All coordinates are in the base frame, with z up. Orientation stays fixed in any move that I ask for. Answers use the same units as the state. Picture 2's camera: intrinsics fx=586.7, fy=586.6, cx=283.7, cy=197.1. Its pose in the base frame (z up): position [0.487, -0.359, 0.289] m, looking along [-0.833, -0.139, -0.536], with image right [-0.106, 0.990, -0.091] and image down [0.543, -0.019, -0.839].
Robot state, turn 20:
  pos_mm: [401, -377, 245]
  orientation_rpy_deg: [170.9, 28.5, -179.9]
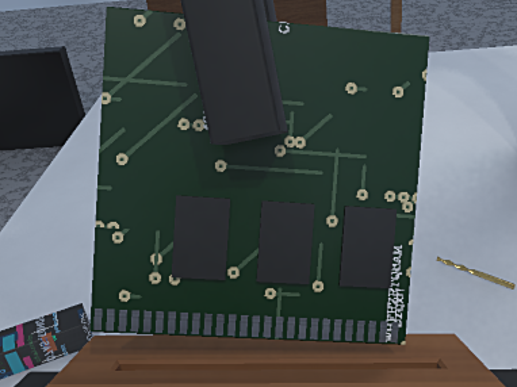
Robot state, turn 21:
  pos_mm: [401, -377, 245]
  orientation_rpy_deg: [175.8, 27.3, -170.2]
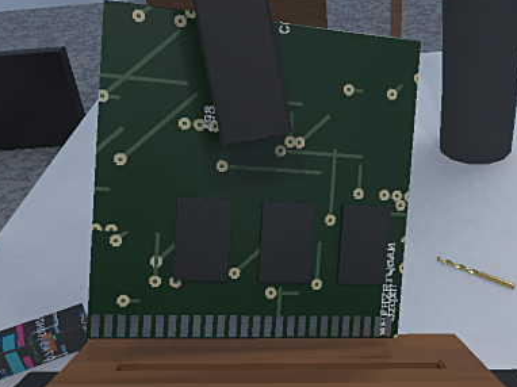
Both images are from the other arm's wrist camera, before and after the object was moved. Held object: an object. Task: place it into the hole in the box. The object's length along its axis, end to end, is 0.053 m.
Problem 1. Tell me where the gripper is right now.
[401, -377, 245]
